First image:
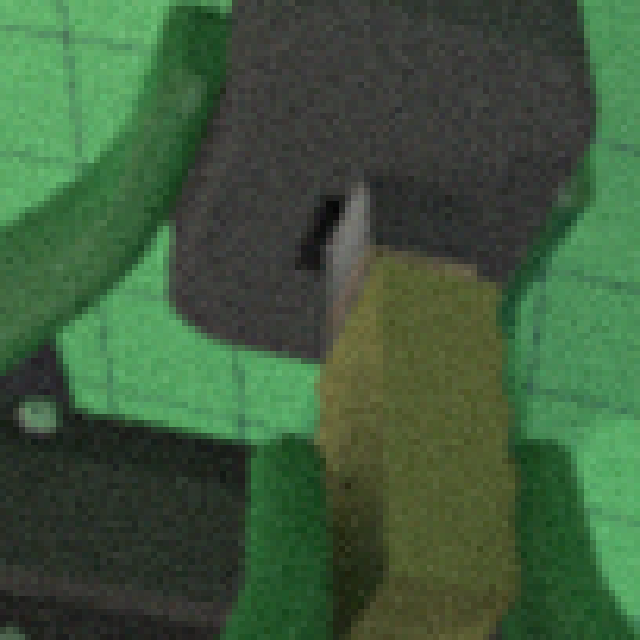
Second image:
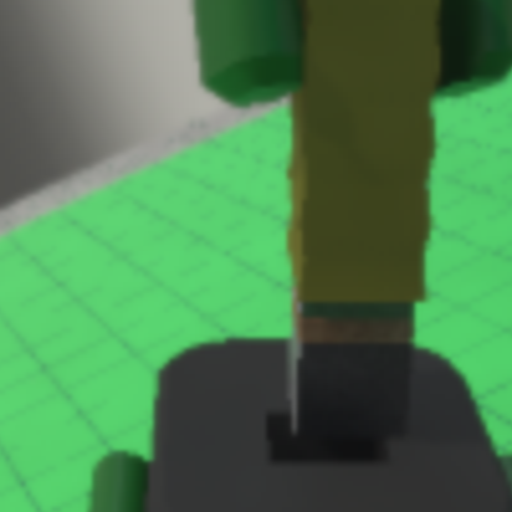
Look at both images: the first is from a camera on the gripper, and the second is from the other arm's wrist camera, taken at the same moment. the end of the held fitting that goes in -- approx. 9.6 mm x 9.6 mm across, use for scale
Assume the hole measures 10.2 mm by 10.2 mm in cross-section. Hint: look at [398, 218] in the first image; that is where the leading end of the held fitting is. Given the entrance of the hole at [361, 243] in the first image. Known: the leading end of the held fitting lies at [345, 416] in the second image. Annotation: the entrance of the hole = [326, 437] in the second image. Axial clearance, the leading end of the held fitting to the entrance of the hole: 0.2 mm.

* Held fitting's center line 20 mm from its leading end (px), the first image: [406, 394]
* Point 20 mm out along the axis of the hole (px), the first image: [365, 417]
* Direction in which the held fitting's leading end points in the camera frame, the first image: [0.02, -0.83, 0.56]
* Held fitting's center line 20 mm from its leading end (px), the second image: [355, 199]
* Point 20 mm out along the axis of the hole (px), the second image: [334, 214]
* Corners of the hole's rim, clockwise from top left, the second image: [265, 413], [378, 413], [391, 463], [269, 463]
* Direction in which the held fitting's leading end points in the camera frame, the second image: [0.00, 0.87, 0.50]
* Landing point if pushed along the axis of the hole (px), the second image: [345, 417]
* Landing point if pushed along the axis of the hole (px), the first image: [398, 217]
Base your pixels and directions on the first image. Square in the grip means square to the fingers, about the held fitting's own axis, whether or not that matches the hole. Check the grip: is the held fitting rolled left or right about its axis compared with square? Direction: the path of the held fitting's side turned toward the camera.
Right
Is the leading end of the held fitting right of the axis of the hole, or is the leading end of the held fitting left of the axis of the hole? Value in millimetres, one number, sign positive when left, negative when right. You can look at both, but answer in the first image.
-3
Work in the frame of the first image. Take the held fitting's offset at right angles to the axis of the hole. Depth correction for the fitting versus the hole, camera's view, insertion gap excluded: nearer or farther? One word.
farther
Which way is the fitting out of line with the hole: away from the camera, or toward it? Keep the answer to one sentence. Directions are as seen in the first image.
It is out of line toward the camera.
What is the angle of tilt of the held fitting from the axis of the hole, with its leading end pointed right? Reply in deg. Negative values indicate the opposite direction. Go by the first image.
0
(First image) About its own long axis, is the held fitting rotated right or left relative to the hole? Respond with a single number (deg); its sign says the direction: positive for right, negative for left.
0
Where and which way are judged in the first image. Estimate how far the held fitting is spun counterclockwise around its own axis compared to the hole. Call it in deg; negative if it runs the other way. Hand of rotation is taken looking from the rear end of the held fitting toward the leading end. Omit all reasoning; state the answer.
0
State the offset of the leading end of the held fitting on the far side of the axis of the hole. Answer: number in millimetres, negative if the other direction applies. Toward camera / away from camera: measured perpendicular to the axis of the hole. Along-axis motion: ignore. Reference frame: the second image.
4
